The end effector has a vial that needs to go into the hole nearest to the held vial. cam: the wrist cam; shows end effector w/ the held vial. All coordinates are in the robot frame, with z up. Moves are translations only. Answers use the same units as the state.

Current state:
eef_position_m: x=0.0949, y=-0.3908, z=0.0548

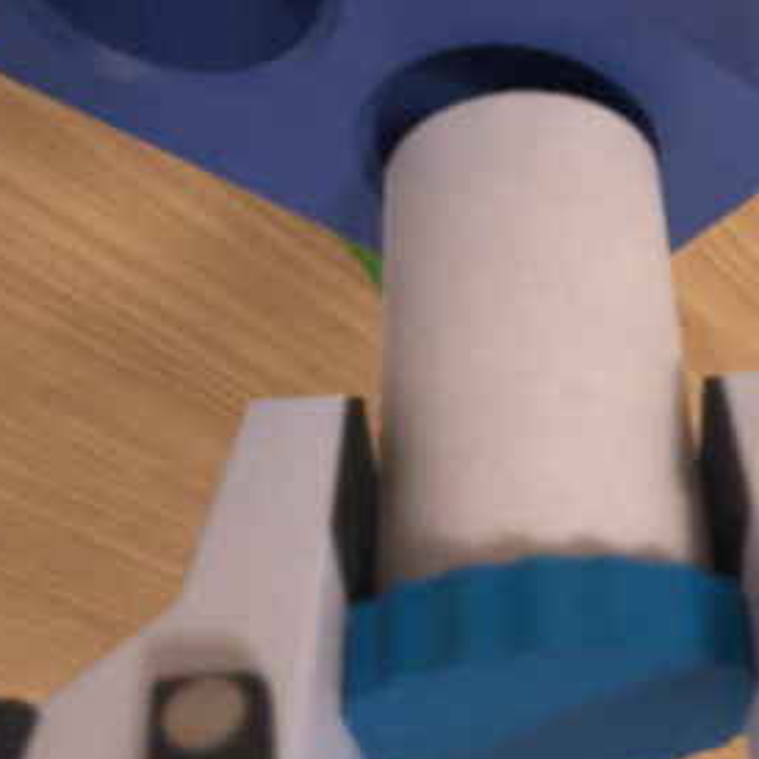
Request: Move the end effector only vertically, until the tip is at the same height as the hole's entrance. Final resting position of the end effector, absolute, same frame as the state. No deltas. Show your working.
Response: Now at x=0.0949, y=-0.3908, z=0.0548
Move by x=0.0000, y=0.0000, z=-0.0030
x: 0.0949 + 0.0000 = 0.0949
y: -0.3908 + 0.0000 = -0.3908
z: 0.0548 - 0.0030 = 0.0518
Final answer: x=0.0949, y=-0.3908, z=0.0518
